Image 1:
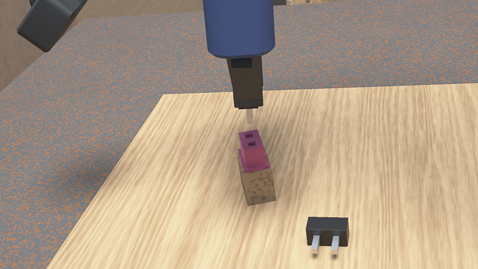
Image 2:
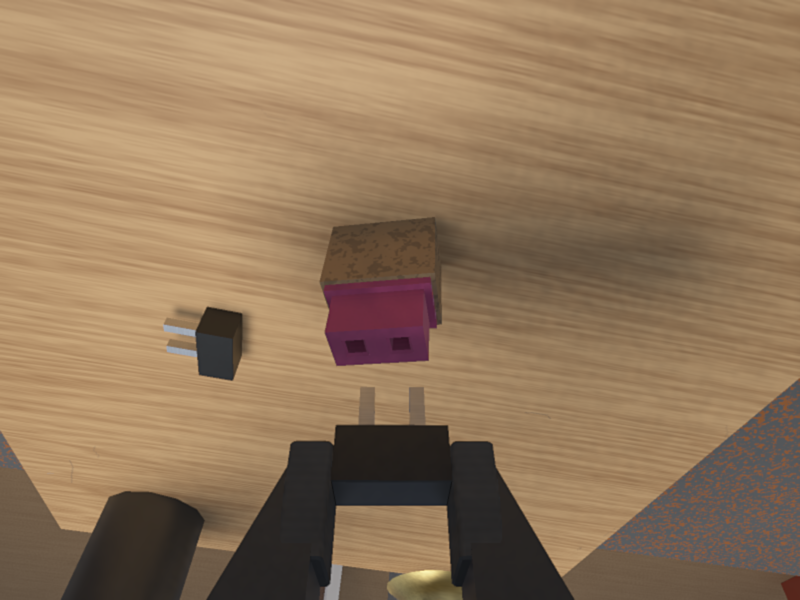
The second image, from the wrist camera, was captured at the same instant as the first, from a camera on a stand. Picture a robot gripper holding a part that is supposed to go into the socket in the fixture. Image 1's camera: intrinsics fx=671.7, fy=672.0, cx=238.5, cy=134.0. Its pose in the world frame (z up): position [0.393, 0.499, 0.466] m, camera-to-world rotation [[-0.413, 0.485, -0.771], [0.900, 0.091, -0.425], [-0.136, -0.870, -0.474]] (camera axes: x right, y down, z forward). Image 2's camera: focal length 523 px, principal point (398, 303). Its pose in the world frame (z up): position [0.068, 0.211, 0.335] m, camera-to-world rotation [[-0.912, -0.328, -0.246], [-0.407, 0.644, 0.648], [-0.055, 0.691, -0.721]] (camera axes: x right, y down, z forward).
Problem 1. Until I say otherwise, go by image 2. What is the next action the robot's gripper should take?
Tilt the part's back end 3.6° left and 3.2° towards the camera, pivoting on its leading end. Turn it 9.5° counterclockwise, as seen from its back end. Move the part 4.8 mm left and 0.9 mm towards the camera. Then slide it straight in.
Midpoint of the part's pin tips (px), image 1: (250, 119)
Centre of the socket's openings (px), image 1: (250, 139)
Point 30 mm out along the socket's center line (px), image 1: (244, 100)
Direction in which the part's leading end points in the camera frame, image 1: [0.08, 0.90, 0.43]
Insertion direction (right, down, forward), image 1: [0.14, 0.87, 0.47]
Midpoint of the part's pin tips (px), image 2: (392, 390)
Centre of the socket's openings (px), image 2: (377, 347)
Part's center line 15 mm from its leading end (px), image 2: (391, 446)
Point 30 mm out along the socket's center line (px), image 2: (366, 448)
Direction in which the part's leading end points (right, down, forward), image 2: [0.00, -0.73, 0.68]
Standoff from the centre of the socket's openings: 13.1 mm
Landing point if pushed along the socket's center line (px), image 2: (395, 350)
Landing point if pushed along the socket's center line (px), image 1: (252, 135)
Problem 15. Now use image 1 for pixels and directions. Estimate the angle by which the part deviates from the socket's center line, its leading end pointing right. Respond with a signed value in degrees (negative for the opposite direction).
-3.6
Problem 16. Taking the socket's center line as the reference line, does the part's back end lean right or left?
Right
